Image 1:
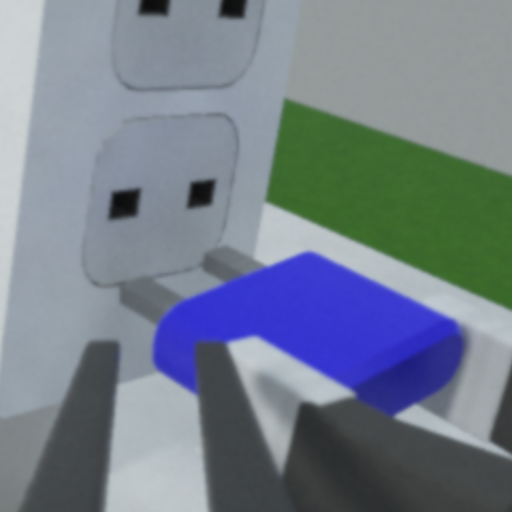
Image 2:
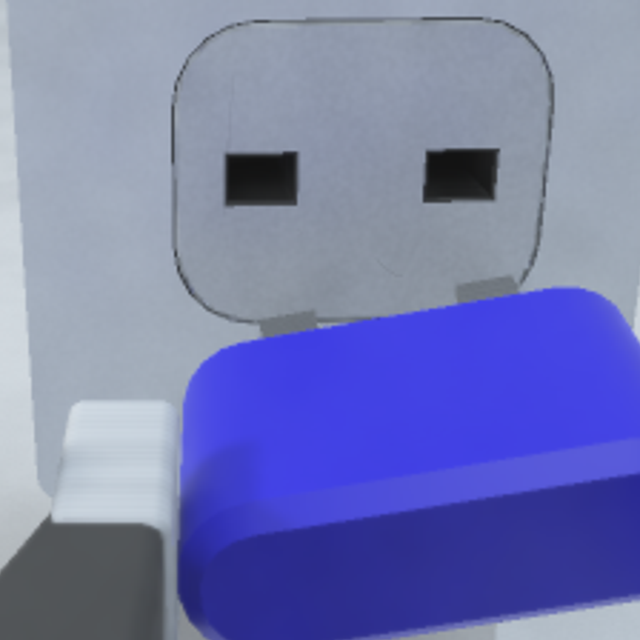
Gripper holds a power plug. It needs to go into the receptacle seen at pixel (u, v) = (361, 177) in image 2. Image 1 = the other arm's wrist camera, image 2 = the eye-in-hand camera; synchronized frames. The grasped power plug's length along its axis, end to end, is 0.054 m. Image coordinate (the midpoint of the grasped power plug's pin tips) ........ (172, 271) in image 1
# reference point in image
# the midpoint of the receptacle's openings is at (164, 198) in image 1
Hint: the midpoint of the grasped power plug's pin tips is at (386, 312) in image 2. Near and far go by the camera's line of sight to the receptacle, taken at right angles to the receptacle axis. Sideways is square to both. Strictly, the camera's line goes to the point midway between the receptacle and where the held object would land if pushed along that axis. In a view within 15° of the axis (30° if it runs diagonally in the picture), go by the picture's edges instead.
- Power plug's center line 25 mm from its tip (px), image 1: (264, 322)
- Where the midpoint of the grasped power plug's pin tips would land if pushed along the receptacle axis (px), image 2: (383, 305)
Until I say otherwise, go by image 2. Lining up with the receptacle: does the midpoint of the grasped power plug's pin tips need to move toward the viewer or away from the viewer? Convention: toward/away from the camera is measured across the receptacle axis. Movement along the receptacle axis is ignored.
Toward
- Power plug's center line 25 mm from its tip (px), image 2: (411, 408)
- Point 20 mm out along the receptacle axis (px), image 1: (243, 230)
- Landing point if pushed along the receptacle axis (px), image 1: (163, 267)
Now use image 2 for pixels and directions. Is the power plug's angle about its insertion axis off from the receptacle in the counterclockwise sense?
Yes.
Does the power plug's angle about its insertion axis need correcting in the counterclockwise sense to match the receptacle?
No.
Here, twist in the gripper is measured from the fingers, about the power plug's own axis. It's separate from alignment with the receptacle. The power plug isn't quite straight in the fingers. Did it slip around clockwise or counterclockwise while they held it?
It slipped around counterclockwise, 11 degrees.
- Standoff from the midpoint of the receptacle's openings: 2.4 mm
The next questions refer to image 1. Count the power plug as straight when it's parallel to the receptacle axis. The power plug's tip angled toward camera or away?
away
